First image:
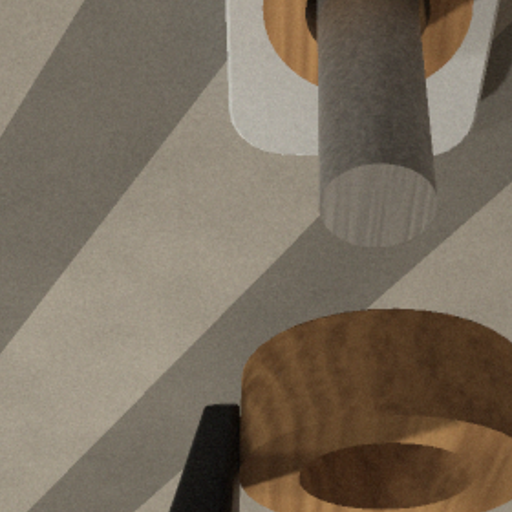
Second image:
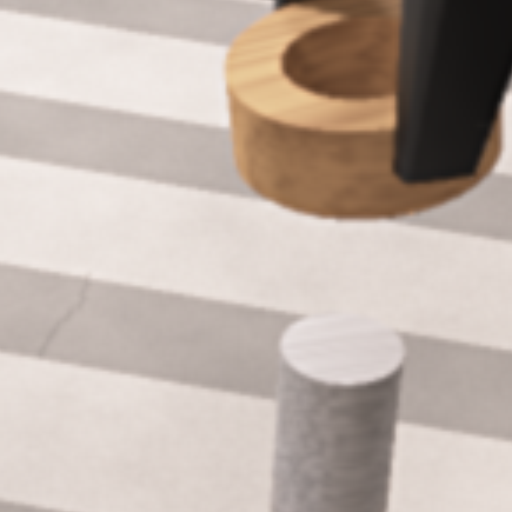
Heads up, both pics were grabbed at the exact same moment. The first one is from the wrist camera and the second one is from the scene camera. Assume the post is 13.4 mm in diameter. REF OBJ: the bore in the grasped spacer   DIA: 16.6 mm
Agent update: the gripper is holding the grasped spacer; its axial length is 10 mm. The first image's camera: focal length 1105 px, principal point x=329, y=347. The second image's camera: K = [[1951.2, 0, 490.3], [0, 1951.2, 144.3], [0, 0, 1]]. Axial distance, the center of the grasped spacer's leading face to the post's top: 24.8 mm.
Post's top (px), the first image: x=378, y=207
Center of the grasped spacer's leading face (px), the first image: x=383, y=379
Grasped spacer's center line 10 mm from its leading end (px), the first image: x=386, y=473
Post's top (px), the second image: x=342, y=347
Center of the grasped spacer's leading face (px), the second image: x=369, y=145
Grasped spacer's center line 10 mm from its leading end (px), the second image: x=363, y=61
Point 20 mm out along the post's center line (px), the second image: x=356, y=189
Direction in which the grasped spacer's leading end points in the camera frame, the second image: [0.02, 0.84, 0.54]
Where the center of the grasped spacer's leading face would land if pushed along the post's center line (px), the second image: x=351, y=342
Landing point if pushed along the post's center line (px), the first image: x=374, y=199

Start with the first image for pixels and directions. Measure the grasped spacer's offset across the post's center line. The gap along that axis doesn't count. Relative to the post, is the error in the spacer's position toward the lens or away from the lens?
Toward the lens

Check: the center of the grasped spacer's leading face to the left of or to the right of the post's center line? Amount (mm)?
0 mm

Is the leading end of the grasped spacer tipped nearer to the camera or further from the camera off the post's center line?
Nearer

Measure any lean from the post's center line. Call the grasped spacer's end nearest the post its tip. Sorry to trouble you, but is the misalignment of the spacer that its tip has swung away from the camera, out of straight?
No

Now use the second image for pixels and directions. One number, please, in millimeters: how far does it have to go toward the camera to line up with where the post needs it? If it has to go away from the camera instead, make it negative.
+1 mm

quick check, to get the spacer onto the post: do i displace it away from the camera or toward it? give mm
toward the camera, 1 mm
